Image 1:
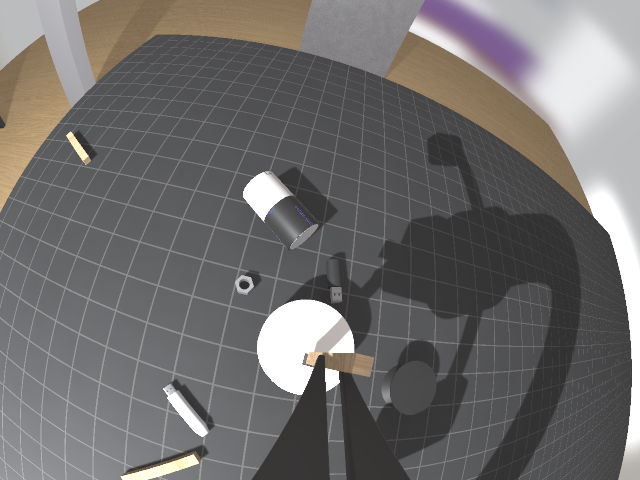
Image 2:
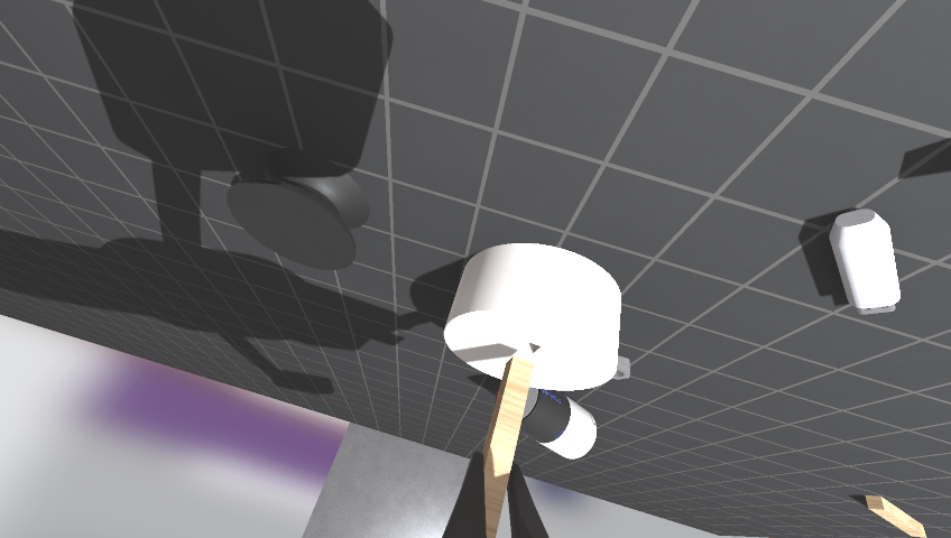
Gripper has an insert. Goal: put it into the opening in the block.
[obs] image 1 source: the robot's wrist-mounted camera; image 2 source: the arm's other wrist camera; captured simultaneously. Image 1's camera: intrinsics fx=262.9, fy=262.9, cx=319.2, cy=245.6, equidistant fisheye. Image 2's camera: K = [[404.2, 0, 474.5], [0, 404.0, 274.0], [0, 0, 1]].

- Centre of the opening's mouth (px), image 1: (309, 360)
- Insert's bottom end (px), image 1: (313, 359)
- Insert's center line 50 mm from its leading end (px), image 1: (342, 363)
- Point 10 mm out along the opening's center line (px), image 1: (313, 360)
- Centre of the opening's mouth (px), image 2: (526, 346)
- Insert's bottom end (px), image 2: (520, 363)
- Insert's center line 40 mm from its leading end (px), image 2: (490, 483)
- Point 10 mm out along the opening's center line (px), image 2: (520, 372)
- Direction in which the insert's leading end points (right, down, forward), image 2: [0.28, -0.78, 0.56]
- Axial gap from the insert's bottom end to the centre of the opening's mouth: 7 mm
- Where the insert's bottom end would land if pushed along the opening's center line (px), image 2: (523, 346)
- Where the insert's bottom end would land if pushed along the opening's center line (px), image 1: (310, 359)
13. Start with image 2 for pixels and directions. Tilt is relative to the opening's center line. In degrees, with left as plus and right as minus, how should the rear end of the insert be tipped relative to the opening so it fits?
-2°
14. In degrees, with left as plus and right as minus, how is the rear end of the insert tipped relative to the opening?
+2°
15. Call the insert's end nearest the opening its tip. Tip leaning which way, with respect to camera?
Away from the camera.
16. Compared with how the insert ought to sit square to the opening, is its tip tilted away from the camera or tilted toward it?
Away from the camera
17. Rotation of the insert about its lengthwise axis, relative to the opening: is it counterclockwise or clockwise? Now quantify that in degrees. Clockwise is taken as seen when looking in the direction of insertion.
0°
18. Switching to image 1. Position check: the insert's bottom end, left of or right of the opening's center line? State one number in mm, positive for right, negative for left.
1
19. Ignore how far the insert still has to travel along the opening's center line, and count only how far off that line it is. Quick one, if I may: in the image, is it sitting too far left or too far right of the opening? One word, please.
right
